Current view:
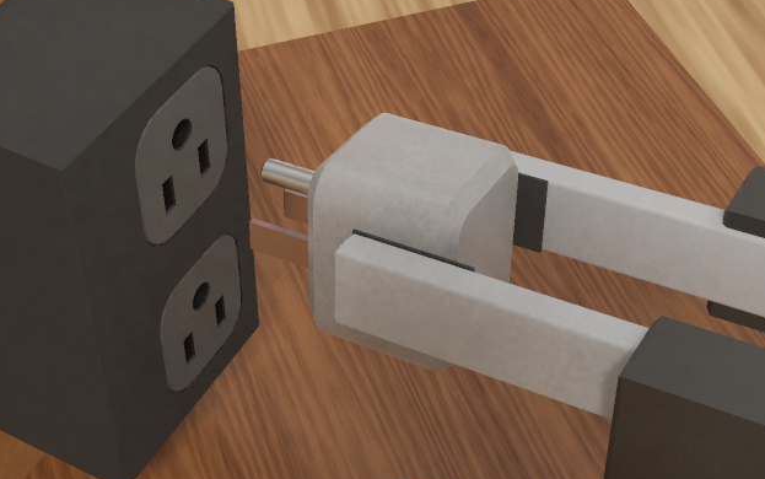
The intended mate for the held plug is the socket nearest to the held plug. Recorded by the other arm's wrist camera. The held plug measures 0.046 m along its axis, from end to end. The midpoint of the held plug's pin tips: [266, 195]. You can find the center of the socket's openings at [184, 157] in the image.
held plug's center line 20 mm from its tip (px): [356, 223]
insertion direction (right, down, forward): [-0.86, -0.34, 0.39]
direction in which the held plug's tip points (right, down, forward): [-0.85, -0.29, 0.44]
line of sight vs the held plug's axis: 63 deg
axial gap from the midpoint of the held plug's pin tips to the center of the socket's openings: 20 mm
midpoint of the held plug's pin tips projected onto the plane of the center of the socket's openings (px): [182, 162]
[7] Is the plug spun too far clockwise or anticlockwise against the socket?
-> clockwise
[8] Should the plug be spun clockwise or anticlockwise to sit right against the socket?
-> anticlockwise
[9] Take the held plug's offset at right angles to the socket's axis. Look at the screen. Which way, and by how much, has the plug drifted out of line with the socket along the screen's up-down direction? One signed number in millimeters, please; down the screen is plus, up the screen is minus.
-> +1 mm
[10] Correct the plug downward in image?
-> No
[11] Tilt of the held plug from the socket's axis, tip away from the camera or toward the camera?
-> away
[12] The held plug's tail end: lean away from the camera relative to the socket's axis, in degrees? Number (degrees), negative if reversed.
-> -3
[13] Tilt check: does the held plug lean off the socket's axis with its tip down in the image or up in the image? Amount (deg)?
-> 3 deg down
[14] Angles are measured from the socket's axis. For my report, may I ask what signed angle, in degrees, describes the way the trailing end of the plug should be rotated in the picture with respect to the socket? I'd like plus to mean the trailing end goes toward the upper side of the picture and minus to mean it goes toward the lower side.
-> -3°
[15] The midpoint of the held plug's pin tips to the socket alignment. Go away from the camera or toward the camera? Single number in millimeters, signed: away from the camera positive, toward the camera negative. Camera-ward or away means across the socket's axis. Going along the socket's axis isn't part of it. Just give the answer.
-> 0
